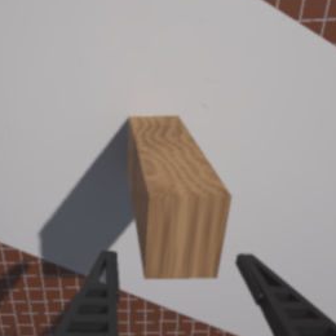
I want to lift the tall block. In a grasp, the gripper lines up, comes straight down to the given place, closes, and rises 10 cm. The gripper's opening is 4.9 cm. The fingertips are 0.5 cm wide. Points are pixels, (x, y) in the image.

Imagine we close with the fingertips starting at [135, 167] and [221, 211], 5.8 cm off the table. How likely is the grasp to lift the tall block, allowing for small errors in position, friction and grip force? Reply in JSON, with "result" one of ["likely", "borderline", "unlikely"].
{"result": "borderline"}
